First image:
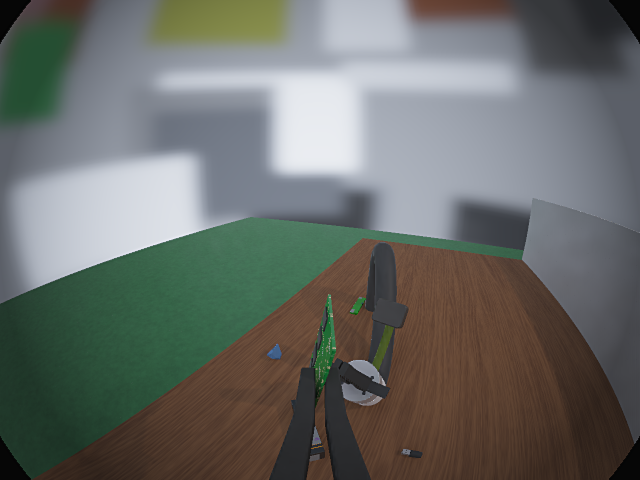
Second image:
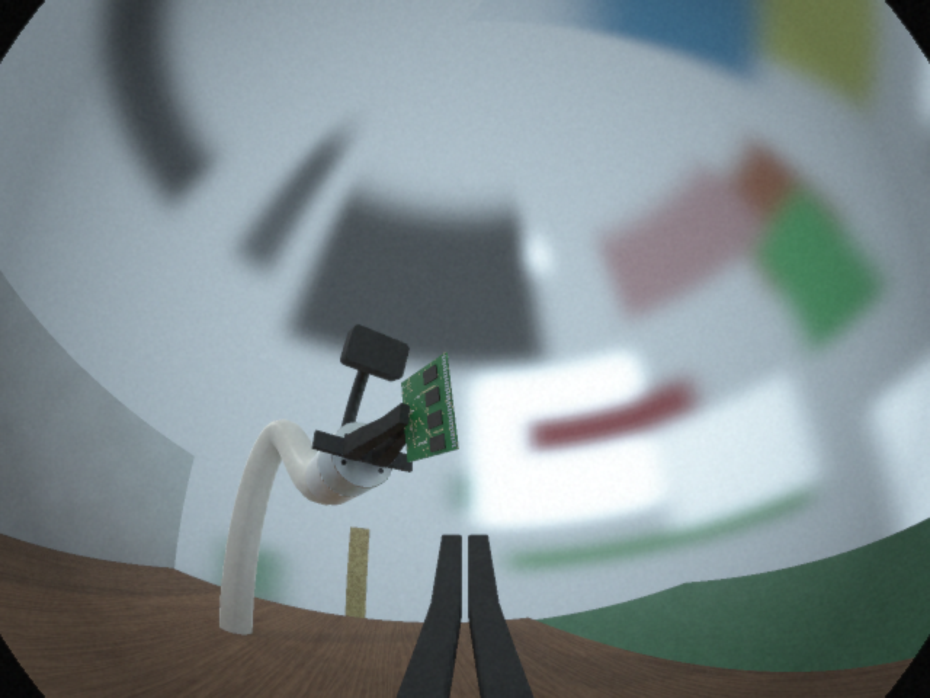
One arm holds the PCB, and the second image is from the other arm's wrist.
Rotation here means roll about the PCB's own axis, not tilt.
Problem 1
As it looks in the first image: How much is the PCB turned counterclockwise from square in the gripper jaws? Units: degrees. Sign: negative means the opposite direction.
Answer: -12.5
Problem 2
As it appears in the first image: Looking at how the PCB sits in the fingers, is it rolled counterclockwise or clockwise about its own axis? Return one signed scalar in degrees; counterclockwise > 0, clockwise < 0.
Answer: -12.5
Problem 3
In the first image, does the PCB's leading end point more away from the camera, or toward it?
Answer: Away
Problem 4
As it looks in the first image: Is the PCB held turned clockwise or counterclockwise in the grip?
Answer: Clockwise
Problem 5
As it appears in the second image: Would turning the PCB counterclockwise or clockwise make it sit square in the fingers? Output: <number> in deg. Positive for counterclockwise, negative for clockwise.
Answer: -12.5
